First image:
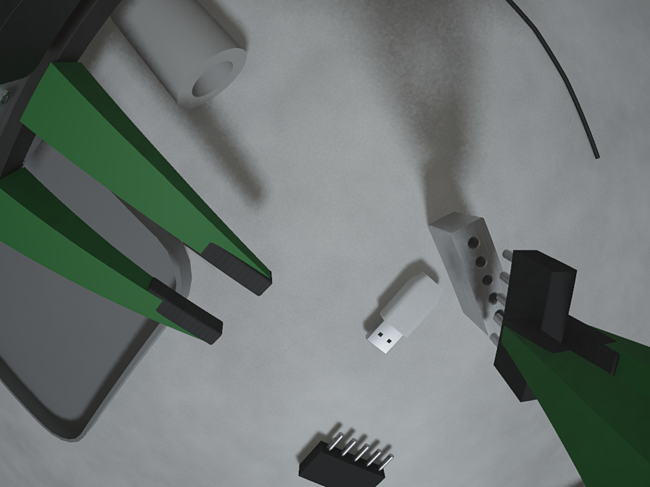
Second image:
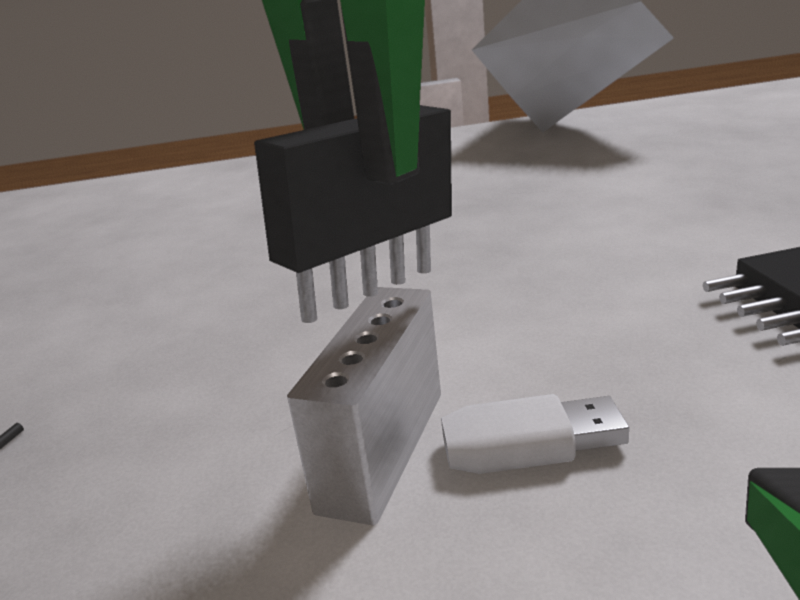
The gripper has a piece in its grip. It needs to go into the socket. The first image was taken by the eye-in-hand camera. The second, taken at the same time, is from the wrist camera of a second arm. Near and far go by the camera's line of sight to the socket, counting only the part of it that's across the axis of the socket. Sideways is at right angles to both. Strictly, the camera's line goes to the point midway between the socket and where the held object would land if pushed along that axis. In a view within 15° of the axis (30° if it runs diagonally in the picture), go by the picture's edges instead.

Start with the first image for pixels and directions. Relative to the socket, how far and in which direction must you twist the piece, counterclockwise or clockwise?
Twist it 27° counterclockwise.

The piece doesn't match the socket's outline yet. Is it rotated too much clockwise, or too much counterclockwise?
It's rotated too much clockwise.

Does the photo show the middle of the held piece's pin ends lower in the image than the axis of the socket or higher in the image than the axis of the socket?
lower

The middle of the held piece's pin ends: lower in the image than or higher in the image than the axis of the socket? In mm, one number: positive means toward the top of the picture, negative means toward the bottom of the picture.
-3

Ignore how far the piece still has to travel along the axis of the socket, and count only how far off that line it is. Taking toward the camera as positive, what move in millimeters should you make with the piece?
3 mm

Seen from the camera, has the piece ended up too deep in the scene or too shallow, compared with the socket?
Too deep
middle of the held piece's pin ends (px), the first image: (500, 296)
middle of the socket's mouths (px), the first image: (488, 280)
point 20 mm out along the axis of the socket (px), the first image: (513, 295)
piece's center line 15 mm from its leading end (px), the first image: (519, 313)
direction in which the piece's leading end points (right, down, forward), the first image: [0.02, -0.22, 0.97]
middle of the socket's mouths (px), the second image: (366, 337)
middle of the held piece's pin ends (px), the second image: (370, 293)
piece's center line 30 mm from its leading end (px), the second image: (361, 150)
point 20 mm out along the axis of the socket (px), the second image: (353, 249)
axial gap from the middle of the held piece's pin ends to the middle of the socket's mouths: 8 mm
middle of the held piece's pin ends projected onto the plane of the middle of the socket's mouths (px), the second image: (375, 327)
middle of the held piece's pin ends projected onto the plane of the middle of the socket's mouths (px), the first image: (490, 290)

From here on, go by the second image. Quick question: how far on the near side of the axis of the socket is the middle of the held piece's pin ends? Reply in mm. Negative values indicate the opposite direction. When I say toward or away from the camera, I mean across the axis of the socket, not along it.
-4

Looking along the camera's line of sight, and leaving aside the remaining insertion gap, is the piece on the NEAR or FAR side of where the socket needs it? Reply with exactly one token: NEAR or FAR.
FAR
